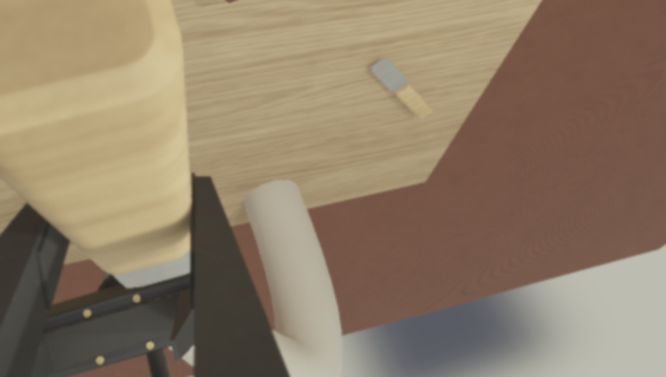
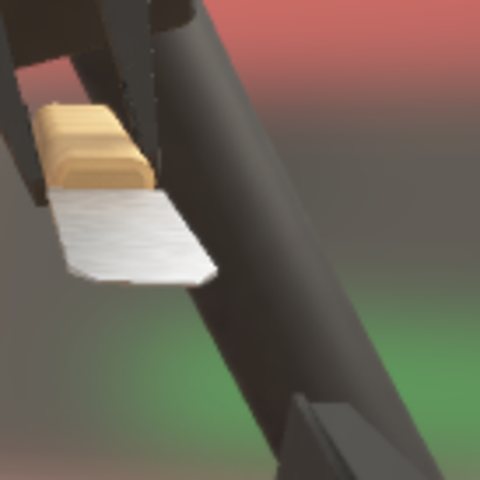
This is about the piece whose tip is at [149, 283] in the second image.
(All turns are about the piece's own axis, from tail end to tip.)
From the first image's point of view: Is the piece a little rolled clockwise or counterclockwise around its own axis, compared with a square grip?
counterclockwise
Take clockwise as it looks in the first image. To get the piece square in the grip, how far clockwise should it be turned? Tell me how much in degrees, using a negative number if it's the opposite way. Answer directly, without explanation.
15
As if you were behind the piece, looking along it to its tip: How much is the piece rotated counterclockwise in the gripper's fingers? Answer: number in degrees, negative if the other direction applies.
15
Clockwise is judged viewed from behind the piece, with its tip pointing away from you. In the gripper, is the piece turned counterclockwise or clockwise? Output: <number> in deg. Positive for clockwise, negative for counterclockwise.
-15
